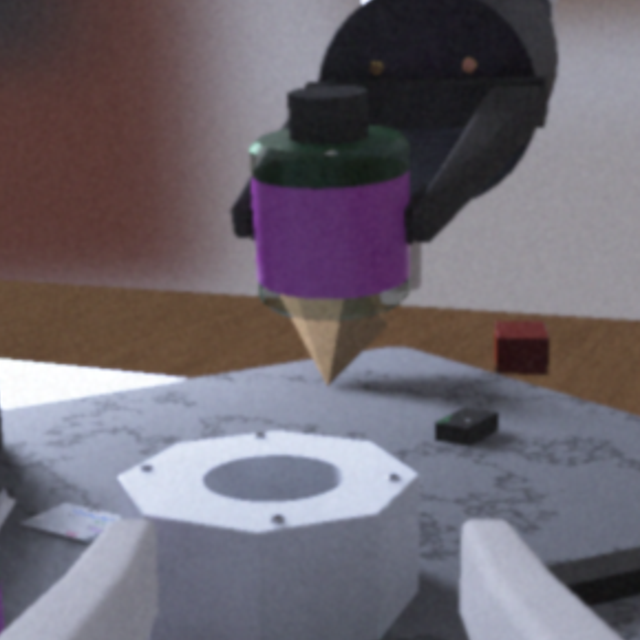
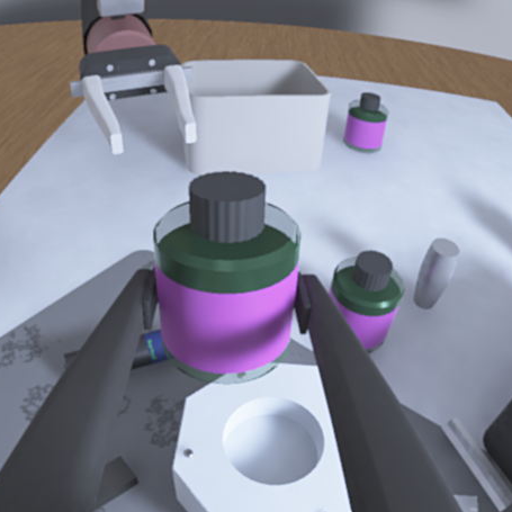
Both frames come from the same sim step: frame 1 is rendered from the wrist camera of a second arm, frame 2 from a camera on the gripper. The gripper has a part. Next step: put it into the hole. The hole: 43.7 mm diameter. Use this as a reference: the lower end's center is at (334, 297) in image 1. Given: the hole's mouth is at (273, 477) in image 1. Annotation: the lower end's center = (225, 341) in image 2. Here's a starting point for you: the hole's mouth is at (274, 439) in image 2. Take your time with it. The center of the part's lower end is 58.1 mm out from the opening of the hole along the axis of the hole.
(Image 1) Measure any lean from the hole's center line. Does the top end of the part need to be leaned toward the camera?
No
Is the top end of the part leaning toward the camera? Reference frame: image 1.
Yes
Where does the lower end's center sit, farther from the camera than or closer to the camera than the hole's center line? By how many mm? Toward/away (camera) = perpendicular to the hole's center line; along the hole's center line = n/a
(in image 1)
14.3 mm closer
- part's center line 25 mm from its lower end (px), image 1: (331, 211)
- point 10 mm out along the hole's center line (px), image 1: (272, 445)
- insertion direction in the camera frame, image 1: [0.02, 0.97, 0.22]
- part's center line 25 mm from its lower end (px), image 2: (226, 282)
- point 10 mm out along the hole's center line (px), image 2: (277, 428)
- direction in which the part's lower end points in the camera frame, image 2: [0.00, 0.88, 0.48]
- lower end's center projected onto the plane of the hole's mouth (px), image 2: (221, 423)
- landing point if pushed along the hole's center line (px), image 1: (336, 492)
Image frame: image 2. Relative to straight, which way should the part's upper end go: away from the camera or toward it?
Its upper end should go toward the camera.
